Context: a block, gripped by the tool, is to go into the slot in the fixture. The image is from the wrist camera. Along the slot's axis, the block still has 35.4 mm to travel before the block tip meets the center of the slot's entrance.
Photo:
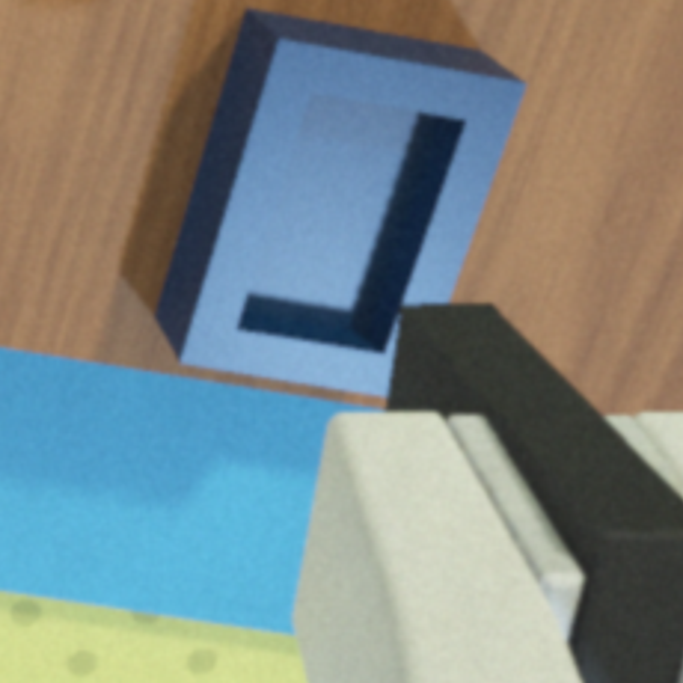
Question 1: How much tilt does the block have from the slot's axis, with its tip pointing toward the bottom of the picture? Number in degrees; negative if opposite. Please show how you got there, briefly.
Tip at (428, 396)
30 mm back along its center line: (632, 642)
If it were straight, that would be at (623, 637)
The difference has a component of 5.4 px toward the bottom of the picture
At about 16.0 px/mm, that's 5.4 / 16.0 = 0.3 mm
Its rear end leans asin(0.3 / 30) = 1° that way, so its tip points toward the top of the picture
=> -1
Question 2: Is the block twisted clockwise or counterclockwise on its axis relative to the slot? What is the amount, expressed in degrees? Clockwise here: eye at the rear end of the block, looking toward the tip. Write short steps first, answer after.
Across its tip, its midline runs from (384, 397) to (472, 396)
Matched to the slot, that would run from (386, 390) to (470, 403)
So it's rolled about 11° counterclockwise
=> 11 degrees counterclockwise
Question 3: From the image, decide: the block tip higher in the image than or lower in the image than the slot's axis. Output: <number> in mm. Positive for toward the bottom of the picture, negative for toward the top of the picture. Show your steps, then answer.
Tip at (428, 396), slot at (348, 227)
Gap along the axis ≈ 35.4 mm
Pushed straight in, it lands at (280, 214)
Its miss has a component of 13.8 px toward the top of the picture
Scale that way ≈ 11.14 px/mm
Offset = 13.8 / 11.14 = 1.2 mm
=> -1.2
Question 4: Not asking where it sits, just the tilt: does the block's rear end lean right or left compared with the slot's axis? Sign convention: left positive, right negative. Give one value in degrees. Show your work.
Tip at (428, 396)
30 mm back along its center line: (632, 642)
If it were straight, that would be at (623, 637)
The difference has a component of 10.1 px right
At about 18.18 px/mm, that's 10.1 / 18.18 = 0.6 mm
Its rear end leans asin(0.6 / 30) = 1° that way, so its tip points left
=> -1
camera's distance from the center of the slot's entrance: 17.8 cm
